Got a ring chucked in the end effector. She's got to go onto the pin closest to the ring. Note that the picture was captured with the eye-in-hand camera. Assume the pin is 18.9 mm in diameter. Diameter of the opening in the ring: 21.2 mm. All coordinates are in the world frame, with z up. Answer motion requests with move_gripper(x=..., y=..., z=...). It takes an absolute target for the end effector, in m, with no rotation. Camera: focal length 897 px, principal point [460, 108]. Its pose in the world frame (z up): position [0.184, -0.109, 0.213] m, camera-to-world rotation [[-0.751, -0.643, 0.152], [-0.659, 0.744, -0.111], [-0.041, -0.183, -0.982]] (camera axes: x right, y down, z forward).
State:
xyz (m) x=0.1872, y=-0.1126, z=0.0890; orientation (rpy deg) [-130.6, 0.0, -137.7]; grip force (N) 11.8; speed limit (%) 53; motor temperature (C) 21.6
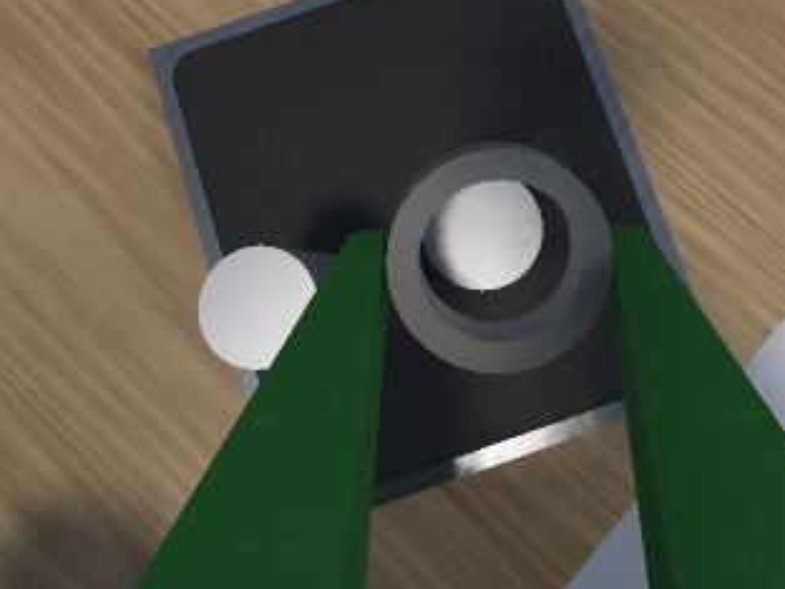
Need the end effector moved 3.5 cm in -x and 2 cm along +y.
move_gripper(x=0.1522, y=-0.0926, z=0.0890)
